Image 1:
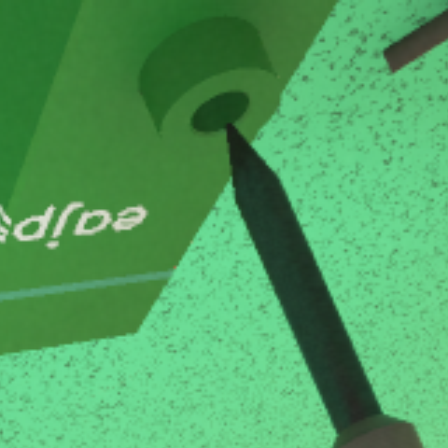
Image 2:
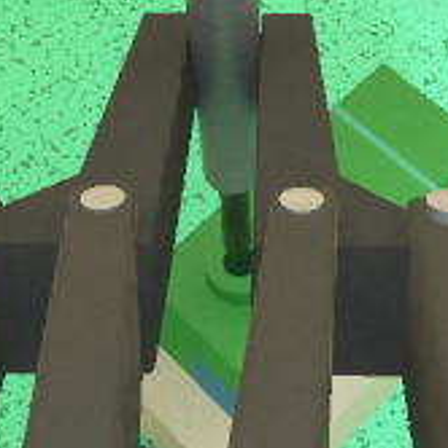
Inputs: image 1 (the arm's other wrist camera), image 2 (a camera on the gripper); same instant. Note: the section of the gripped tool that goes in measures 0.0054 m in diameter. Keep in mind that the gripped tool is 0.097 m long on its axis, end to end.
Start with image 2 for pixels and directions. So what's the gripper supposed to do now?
It's lined up and straight, so slide it straight in.

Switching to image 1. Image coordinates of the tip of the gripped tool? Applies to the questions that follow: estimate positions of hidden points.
(229, 125)

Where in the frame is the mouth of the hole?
(221, 114)

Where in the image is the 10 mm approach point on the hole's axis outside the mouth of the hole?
(257, 196)

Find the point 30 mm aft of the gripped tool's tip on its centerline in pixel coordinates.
(338, 375)

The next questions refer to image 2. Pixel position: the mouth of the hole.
(239, 260)

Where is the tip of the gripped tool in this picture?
(238, 259)

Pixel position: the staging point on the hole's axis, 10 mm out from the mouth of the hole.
(238, 239)

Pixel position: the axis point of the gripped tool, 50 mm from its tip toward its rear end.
(230, 133)

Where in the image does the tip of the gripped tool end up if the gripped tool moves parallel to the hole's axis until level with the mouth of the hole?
(238, 262)

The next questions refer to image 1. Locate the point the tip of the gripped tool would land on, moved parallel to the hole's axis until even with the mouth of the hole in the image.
(222, 111)
